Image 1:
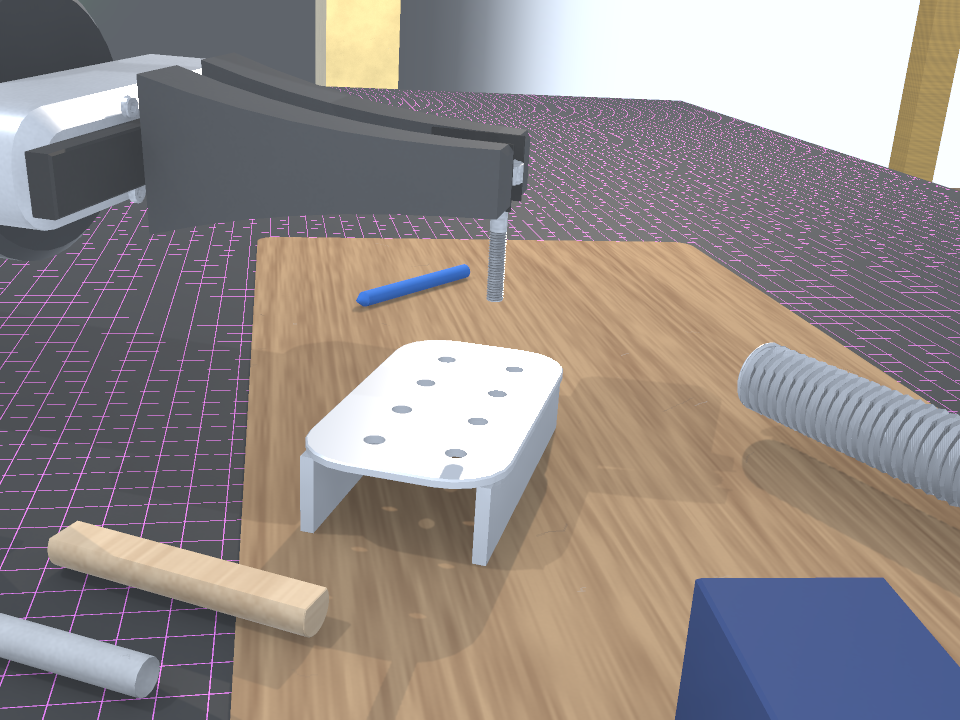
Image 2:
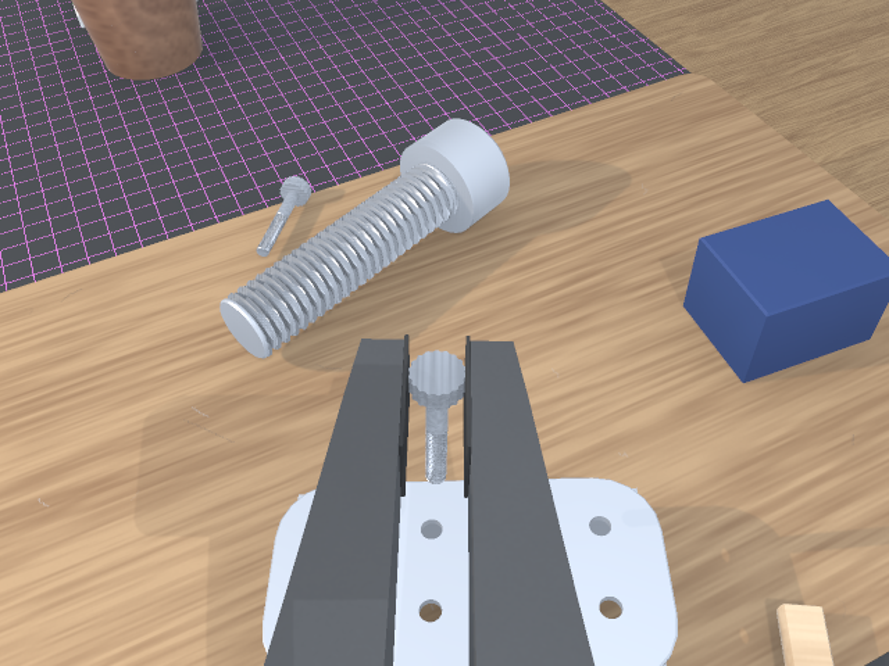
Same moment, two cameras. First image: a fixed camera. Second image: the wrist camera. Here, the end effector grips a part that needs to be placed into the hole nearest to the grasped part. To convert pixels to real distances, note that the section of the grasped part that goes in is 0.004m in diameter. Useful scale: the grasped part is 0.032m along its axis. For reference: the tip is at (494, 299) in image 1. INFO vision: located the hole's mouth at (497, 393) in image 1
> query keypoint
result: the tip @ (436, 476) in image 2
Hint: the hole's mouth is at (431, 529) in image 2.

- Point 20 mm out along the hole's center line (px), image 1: (502, 314)
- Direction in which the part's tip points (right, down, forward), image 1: [-0.05, 0.92, 0.39]
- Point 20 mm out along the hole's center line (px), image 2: (426, 479)
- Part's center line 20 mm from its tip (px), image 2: (436, 414)
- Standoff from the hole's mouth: 24.0 mm
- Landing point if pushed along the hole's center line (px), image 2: (441, 536)
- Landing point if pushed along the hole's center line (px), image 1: (488, 395)
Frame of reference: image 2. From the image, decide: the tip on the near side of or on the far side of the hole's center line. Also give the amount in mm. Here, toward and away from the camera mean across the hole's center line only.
Near side, 1.9 mm
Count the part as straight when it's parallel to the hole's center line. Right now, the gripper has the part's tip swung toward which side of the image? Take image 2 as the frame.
Left
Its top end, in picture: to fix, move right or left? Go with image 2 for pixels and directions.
left
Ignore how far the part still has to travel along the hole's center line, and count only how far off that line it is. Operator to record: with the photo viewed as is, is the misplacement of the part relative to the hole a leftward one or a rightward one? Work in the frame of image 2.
Rightward
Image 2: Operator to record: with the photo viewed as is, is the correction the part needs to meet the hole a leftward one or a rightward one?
Leftward
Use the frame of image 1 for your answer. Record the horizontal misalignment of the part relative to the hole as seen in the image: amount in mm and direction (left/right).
2.1 mm left
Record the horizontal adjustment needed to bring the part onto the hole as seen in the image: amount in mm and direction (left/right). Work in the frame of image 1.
2.1 mm right
